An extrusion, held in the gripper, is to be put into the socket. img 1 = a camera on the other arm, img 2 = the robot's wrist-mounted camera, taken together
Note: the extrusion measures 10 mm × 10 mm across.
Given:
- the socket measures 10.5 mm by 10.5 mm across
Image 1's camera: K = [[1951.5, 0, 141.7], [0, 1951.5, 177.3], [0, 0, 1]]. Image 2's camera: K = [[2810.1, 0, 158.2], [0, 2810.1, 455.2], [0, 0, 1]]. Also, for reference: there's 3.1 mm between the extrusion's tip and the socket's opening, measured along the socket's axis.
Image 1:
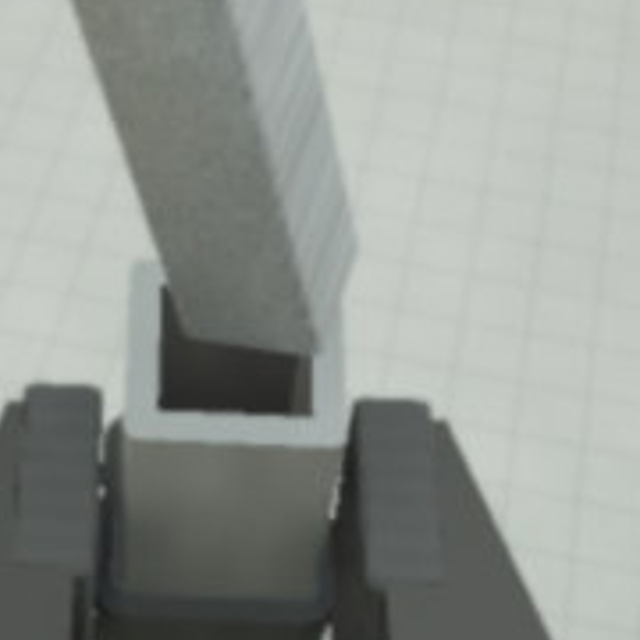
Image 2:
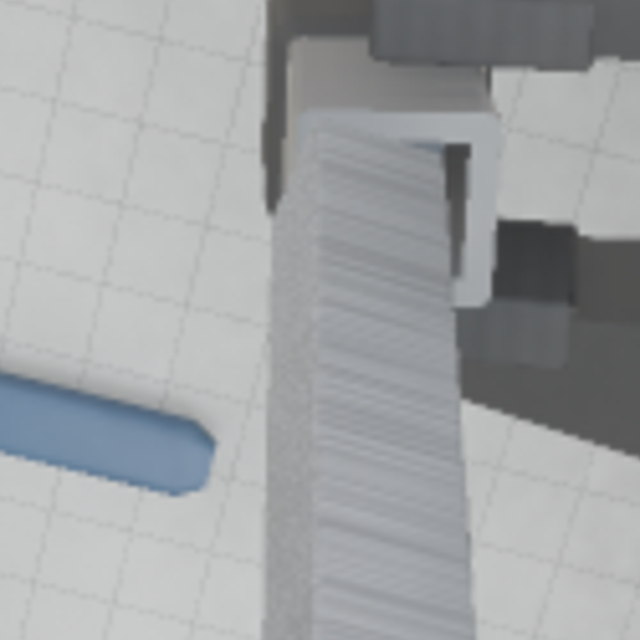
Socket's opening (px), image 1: (235, 349)
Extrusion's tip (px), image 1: (271, 288)
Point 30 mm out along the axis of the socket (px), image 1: (271, 47)
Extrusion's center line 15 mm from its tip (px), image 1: (230, 142)
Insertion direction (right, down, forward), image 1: [-0.03, 0.64, 0.77]
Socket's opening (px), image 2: (395, 210)
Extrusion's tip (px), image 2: (356, 192)
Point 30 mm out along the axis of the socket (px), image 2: (424, 355)
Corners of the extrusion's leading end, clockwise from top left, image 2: (315, 116), (447, 156), (396, 266), (268, 228)
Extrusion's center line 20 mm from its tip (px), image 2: (360, 353)
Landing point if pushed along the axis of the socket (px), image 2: (354, 179)
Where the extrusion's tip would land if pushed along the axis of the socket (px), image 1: (268, 315)

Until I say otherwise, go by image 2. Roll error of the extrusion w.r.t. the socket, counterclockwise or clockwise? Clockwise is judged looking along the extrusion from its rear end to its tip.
Clockwise

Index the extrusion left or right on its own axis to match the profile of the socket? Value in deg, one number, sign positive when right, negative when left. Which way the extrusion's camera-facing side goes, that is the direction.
-18

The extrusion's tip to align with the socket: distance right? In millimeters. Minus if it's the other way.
2.5

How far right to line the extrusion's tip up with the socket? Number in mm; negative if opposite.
2.5

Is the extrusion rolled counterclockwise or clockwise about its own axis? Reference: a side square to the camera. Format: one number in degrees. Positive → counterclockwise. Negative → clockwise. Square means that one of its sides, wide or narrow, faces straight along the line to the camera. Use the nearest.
-22

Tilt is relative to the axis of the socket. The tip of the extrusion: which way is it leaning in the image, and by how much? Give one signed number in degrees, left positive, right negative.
-5°

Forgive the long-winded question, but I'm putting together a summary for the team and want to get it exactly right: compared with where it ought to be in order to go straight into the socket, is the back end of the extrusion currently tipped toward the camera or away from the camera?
Away

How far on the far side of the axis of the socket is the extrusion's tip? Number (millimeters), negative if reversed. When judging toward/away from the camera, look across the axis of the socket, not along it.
-2.9

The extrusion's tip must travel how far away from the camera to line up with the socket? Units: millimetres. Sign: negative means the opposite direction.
2.9

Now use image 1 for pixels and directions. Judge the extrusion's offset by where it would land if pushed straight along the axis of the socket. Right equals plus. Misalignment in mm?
1.9 mm

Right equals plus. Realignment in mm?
-1.9 mm

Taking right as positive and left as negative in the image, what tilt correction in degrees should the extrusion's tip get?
-15°
